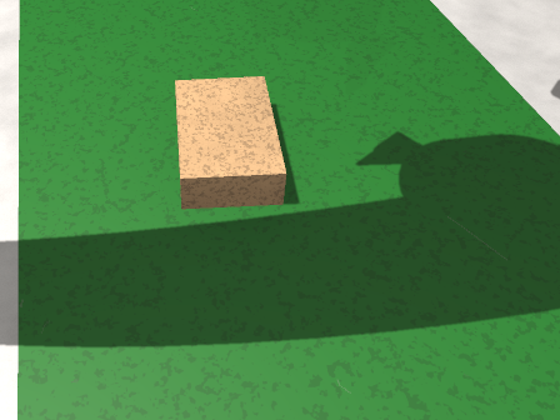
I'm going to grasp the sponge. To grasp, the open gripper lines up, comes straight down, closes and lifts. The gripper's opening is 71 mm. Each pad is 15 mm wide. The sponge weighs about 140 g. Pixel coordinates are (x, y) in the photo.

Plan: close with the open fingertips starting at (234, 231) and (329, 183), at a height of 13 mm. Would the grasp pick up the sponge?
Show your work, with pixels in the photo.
Way in: clear.
Between the pads: nothing. They close 3 mm to the side of it.
Answer: No
